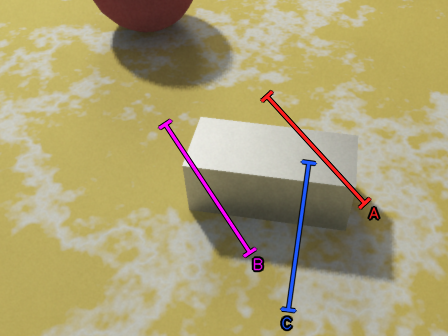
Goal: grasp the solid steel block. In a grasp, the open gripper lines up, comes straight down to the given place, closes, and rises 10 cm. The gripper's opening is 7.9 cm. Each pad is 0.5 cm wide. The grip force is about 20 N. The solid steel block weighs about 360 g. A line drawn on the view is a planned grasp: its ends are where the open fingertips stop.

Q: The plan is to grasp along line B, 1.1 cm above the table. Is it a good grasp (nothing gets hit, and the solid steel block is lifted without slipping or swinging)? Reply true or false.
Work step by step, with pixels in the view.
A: Open fingertips: [165, 124] and [249, 252]
Way in: clear.
The fingers overlap it by 1.5 cm from their tips.
They meet a corner or a slope.
That's too steep for friction to hold.
Answer: false
